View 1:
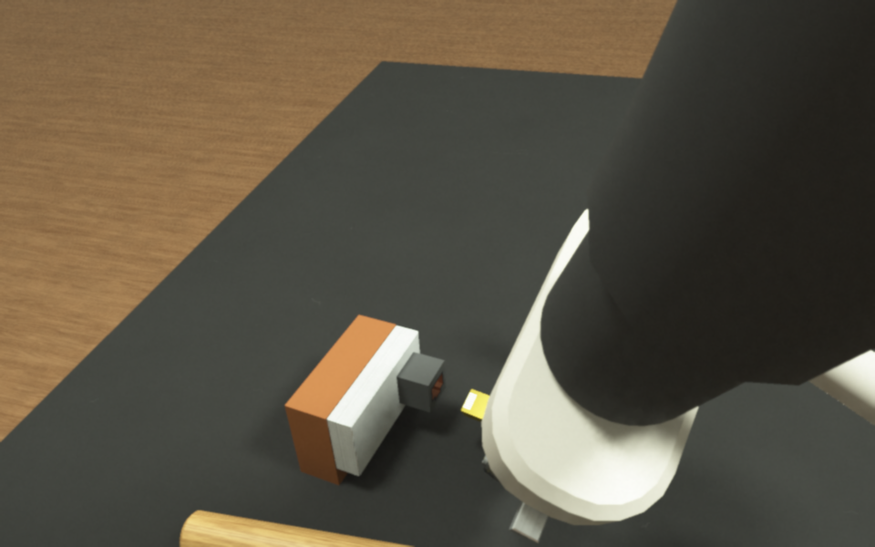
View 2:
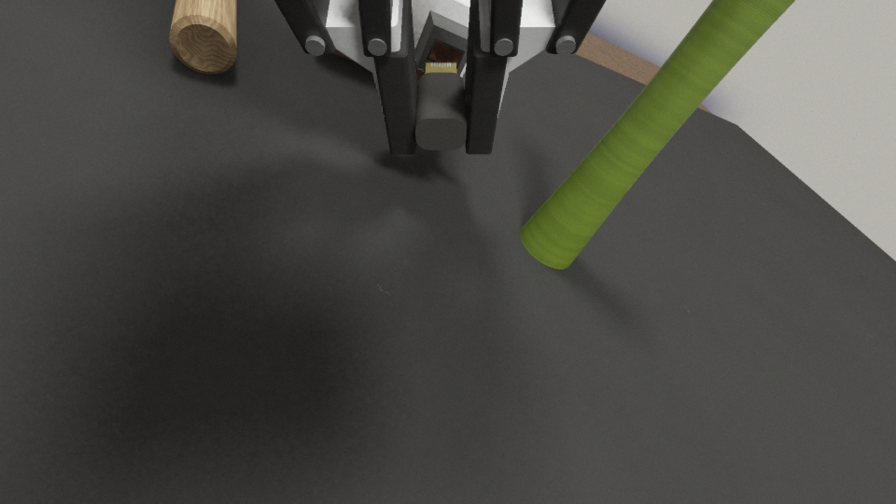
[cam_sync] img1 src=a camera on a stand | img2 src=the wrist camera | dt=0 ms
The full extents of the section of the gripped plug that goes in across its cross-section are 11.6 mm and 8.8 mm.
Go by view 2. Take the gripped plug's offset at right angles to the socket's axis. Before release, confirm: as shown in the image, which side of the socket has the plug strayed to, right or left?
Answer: Left

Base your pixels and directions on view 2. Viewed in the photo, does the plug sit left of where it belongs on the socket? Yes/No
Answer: Yes

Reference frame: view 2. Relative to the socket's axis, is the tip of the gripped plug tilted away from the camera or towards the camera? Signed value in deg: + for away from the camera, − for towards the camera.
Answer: 4

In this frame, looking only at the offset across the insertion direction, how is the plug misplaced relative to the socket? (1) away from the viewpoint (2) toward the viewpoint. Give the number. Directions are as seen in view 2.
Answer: 2

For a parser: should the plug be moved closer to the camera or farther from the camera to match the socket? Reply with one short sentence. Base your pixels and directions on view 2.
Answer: It should be moved farther from the camera.

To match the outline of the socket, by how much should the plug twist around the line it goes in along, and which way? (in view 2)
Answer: Clockwise, 24°.

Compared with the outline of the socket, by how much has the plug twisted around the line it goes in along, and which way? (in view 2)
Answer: Anticlockwise, 24°.

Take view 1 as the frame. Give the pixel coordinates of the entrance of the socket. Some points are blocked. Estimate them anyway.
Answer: (437, 386)

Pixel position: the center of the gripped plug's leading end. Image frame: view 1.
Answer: (467, 402)

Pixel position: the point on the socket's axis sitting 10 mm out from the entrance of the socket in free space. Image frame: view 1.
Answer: (456, 391)

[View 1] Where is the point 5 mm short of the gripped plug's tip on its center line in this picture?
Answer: (476, 405)

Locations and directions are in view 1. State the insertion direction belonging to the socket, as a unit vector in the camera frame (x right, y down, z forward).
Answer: [-0.91, -0.21, 0.36]

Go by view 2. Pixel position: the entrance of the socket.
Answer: (445, 55)

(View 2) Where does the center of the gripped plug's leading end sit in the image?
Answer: (441, 71)

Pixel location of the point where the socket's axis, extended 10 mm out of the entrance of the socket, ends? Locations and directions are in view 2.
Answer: (448, 65)

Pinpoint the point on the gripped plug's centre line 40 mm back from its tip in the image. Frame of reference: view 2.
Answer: (440, 120)

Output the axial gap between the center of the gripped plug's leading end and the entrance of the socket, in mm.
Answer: 17 mm

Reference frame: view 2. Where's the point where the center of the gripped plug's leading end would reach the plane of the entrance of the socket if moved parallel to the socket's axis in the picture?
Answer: (436, 53)

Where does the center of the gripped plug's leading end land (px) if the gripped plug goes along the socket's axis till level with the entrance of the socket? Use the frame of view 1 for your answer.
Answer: (434, 392)

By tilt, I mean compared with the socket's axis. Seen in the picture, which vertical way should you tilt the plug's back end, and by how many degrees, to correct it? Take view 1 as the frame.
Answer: Up, 5°

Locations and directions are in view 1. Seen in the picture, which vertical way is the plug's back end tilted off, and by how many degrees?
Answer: Down, 5°

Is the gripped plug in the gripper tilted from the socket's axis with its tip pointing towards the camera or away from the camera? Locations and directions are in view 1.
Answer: away

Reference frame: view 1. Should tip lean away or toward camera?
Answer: toward
